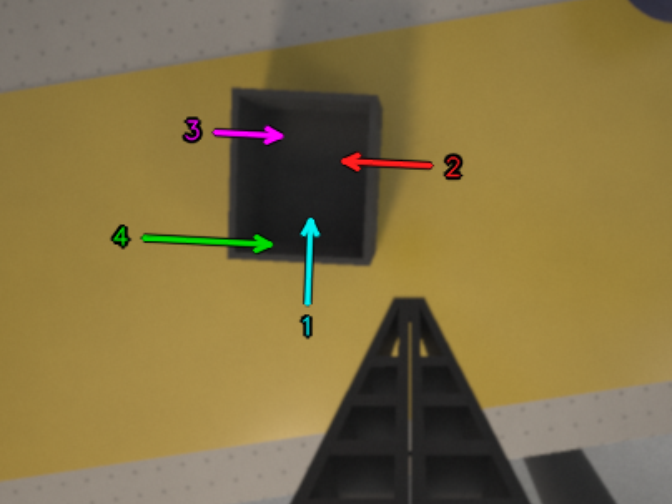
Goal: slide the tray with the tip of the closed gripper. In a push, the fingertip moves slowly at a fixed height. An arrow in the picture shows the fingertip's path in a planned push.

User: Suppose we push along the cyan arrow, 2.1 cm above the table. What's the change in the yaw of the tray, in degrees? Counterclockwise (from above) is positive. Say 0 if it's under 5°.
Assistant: 0
